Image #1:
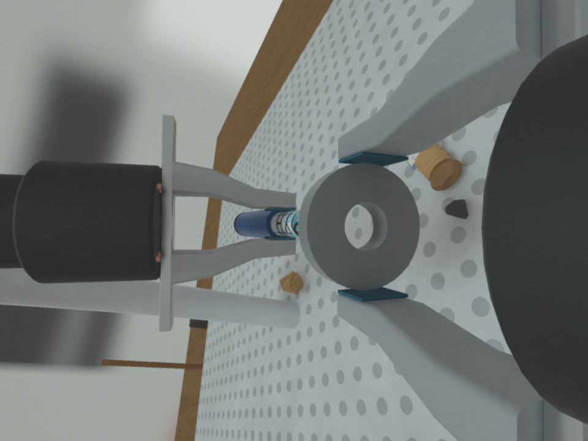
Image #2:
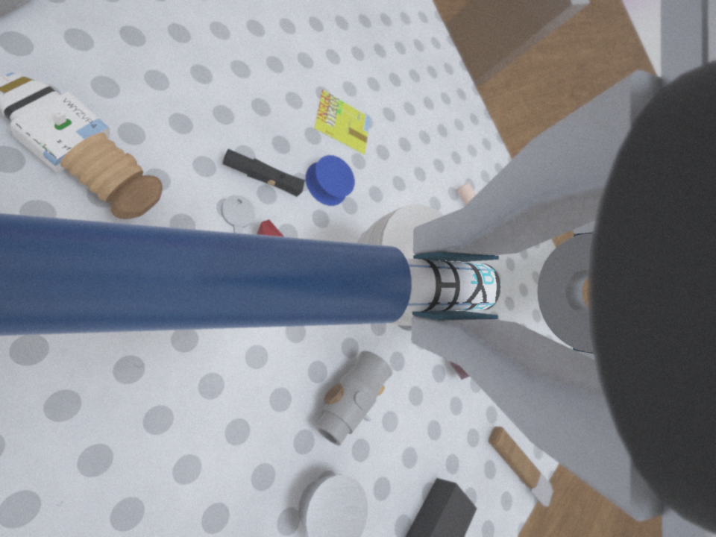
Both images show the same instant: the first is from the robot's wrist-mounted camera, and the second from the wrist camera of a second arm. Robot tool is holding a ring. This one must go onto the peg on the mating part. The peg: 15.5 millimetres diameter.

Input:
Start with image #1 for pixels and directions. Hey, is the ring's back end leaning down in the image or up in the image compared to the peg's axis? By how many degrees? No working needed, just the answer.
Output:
0°
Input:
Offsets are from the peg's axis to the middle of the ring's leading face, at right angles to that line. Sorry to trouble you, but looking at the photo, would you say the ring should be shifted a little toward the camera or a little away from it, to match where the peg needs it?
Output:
away
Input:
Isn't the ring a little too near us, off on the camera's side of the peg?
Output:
Yes
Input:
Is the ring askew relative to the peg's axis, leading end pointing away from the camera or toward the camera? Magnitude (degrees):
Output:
Away, 4°
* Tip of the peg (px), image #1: (305, 223)
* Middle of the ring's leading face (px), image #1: (353, 226)
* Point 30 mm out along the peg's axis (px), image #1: (332, 223)
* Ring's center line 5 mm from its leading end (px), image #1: (359, 226)
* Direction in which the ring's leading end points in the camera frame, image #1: [-0.30, 0.01, 0.95]
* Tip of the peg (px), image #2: (481, 286)
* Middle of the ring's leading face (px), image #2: (585, 292)
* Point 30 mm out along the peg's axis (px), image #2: (540, 288)
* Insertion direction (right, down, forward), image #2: [-0.87, -0.04, -0.49]
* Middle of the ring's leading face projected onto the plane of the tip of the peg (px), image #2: (489, 290)
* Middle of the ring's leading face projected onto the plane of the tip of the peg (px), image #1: (300, 225)
